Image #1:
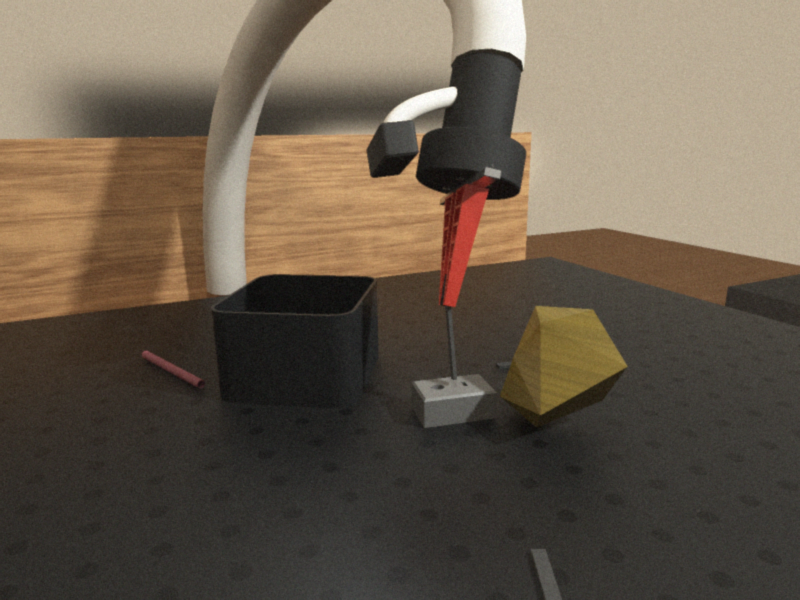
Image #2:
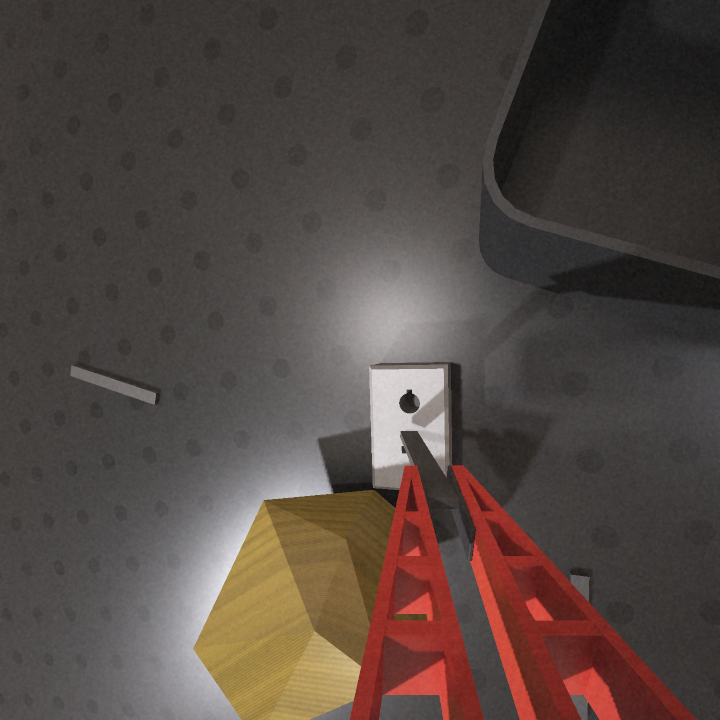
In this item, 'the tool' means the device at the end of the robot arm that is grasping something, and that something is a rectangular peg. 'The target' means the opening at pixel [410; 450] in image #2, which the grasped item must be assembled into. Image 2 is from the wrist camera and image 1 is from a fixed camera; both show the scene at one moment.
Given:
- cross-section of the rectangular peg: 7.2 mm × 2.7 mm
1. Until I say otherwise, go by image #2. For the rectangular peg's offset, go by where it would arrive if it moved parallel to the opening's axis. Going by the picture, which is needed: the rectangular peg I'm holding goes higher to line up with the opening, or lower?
lower
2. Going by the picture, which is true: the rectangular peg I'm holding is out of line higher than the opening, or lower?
higher
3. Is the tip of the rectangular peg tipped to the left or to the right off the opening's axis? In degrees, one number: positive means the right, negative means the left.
-16
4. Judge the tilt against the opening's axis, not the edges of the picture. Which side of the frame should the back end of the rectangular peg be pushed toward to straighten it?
Left
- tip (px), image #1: (454, 379)
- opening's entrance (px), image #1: (464, 383)
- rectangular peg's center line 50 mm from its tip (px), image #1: (448, 313)
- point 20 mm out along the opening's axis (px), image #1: (464, 359)
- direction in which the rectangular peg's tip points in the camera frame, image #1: [0.08, 1.00, 0.01]
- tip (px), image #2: (408, 434)
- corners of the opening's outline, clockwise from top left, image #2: (401, 446), (419, 446), (419, 454), (401, 453)
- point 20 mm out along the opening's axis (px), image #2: (402, 464)
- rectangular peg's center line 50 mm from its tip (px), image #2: (429, 475)
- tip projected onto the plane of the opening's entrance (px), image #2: (410, 431)
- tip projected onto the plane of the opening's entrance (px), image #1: (454, 385)
